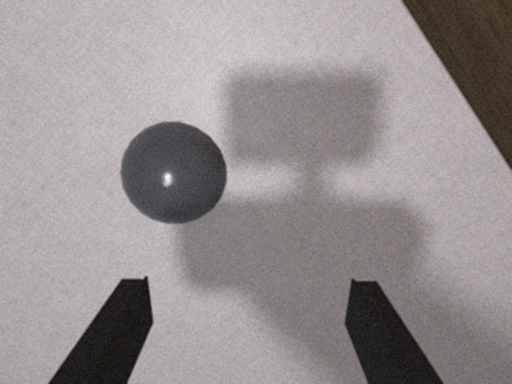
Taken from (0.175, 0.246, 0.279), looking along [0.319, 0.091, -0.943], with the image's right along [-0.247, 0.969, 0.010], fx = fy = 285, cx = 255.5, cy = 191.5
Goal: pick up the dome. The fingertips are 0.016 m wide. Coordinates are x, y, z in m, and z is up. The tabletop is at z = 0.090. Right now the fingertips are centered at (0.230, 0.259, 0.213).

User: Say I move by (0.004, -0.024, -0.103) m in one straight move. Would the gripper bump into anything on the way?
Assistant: Yes
